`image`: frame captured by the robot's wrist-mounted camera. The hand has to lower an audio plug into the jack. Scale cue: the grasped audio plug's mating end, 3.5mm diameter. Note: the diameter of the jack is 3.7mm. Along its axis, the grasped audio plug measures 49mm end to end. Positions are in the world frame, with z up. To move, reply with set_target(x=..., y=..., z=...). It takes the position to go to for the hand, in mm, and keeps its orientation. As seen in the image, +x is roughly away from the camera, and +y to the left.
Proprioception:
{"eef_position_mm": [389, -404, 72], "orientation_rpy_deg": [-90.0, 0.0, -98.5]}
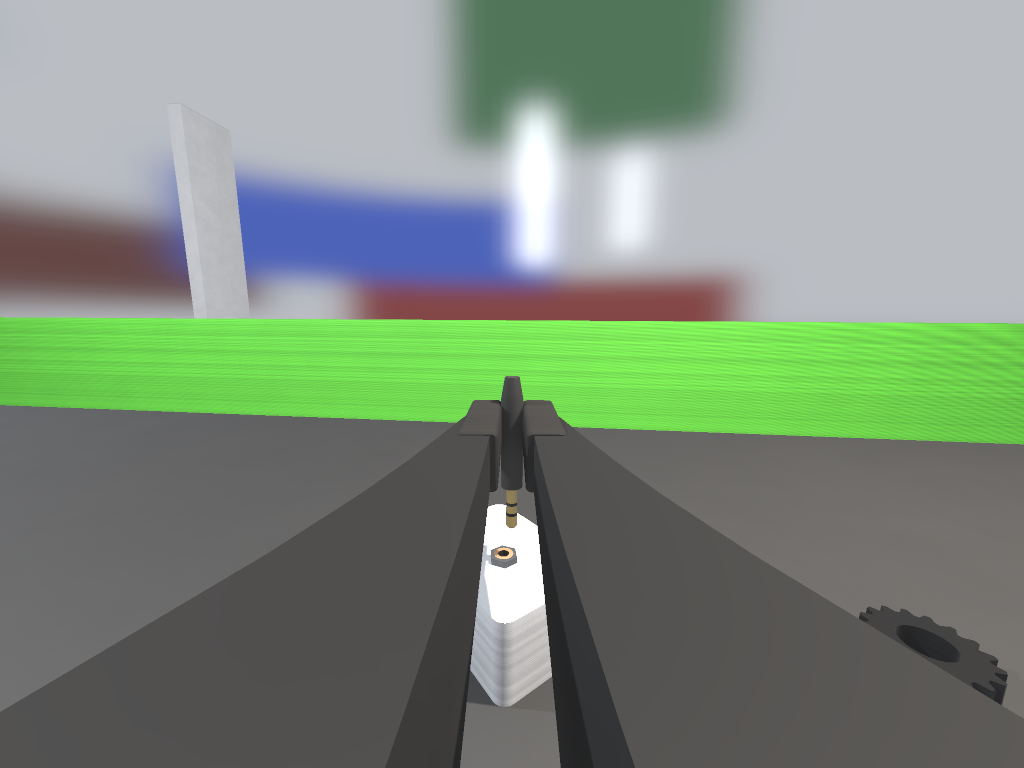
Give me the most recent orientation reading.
[-90.0, 0.0, -98.5]
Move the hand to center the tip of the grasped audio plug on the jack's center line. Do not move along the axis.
set_target(x=390, y=-402, z=72)
